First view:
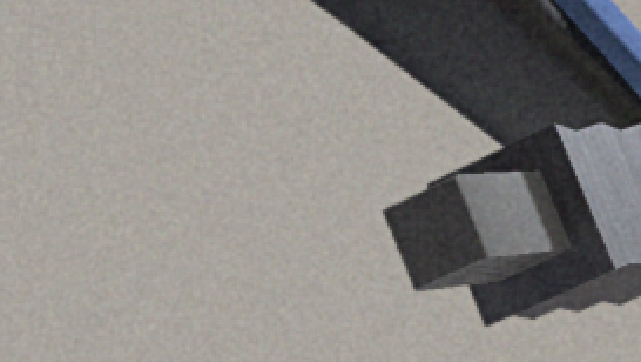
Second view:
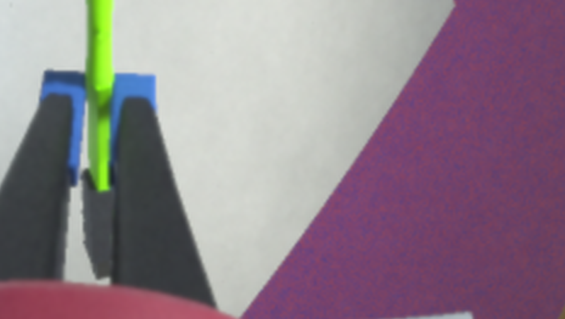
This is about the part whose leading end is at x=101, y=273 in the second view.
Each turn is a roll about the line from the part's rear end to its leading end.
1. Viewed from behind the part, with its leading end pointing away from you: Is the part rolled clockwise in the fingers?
No

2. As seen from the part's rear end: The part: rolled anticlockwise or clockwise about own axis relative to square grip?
Anticlockwise
